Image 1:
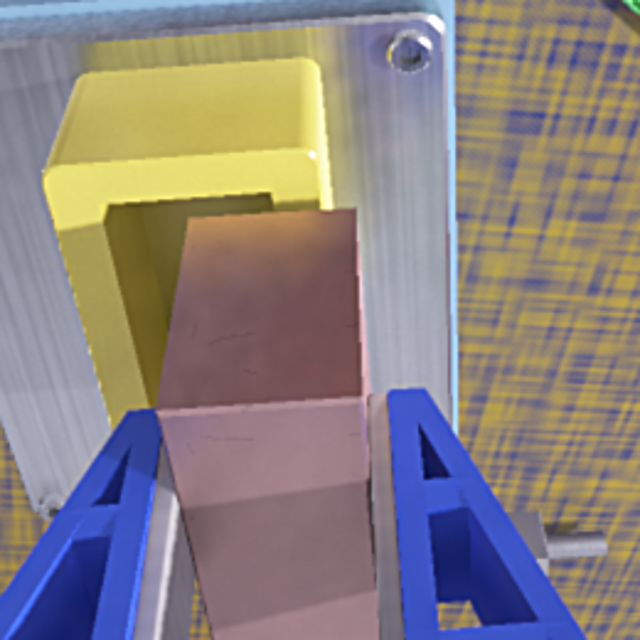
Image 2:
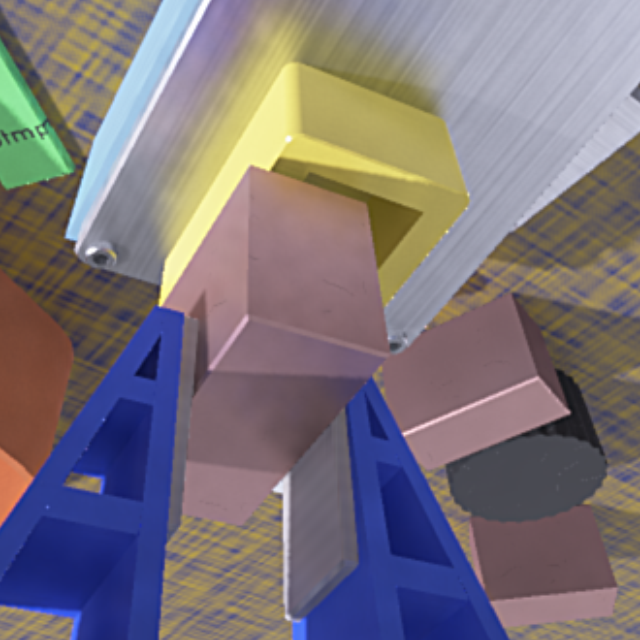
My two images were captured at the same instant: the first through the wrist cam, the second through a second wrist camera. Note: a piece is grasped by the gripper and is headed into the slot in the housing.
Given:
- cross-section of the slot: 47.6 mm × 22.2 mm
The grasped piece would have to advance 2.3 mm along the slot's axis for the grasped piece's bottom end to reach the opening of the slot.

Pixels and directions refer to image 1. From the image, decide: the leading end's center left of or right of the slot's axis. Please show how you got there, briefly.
Leading end at [289, 334], slot at [209, 324]
Gap along the axis ≈ 2.3 mm
Pushed straight in, it lands at [289, 320]
Its miss has a component of 80.0 px right
Scale that way ≈ 7.18 px/mm
Offset = 80.0 / 7.18 = 11.1 mm
Answer: Right
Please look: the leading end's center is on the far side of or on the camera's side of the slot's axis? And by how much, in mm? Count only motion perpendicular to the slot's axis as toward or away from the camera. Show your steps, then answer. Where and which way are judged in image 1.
Image 1: leading end at [289, 334], slot at [209, 324]
Image 2: leading end at [247, 272], slot at [303, 280]
Let g be the gap along the axis, d the offset away from image 1's camera, and s the offset to the right in image 1
s ≈ 11.1 mm
In image 1 it looks 0.6 mm out along the axis: 0.78 g + 0.63 d - 0.03 s = 0.6
In image 2 it looks -1.8 mm out along the axis: 0.78 g - 0.49 d - 0.39 s = -1.8
Solving: g = 2.3 mm, d = -1.4 mm
Answer: Camera's side, 1.4 mm
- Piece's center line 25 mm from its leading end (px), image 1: [281, 519]
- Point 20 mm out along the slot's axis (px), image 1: [193, 463]
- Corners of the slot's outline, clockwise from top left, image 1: [98, 204], [271, 191], [302, 425], [156, 437]
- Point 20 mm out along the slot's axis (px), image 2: [308, 388]
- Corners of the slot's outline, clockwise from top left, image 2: [309, 171], [424, 212], [298, 371], [194, 342]
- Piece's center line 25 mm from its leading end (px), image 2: [244, 418]
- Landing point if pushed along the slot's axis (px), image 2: [248, 261]
